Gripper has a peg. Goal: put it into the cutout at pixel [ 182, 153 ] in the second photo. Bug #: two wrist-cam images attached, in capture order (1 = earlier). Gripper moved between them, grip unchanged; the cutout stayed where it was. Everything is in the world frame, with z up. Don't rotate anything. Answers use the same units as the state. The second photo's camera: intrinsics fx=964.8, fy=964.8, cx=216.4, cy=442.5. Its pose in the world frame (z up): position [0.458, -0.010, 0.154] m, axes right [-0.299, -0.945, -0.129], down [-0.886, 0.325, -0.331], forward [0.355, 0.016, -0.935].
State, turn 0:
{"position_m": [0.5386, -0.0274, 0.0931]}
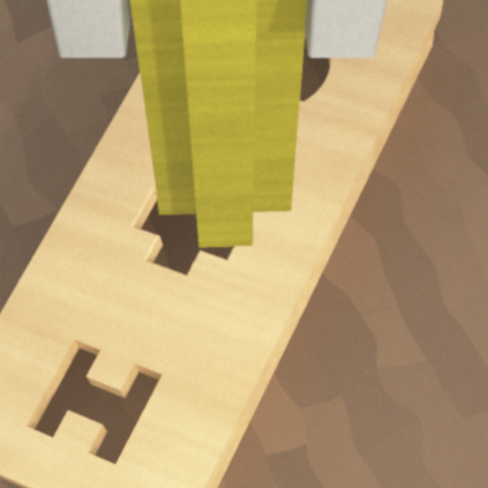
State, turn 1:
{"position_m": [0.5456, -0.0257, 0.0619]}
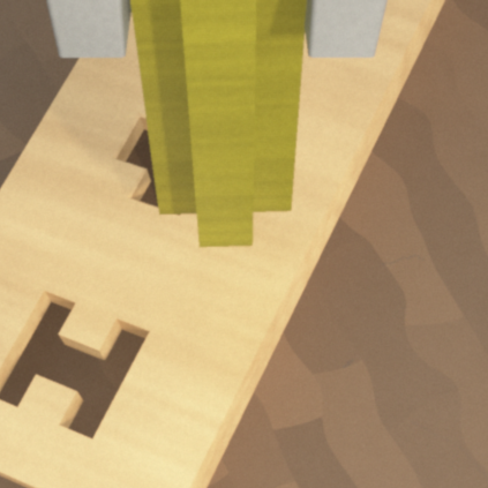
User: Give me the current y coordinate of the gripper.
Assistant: -0.0257
